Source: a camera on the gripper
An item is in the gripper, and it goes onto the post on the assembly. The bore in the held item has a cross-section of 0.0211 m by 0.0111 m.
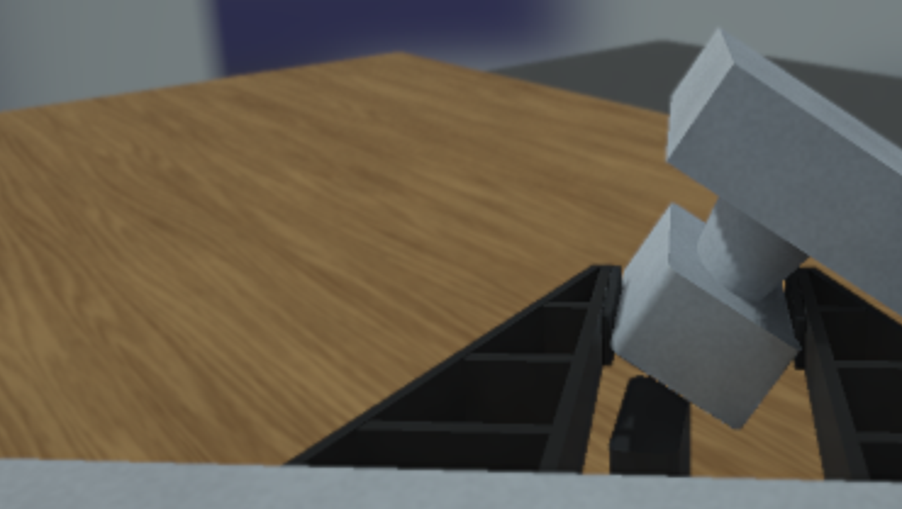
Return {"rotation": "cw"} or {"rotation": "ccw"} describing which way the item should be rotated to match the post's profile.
{"rotation": "cw"}
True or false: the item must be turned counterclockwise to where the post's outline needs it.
False
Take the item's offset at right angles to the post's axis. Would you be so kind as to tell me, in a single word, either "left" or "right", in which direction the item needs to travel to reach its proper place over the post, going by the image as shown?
left
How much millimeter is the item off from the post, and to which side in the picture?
3.5 mm to the right
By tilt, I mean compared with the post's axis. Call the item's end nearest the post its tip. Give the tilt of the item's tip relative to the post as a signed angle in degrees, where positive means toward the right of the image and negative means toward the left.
-34.2°
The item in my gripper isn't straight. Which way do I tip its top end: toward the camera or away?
Toward the camera.
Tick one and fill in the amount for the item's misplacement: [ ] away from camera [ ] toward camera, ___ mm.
Away from camera, 3.4 mm
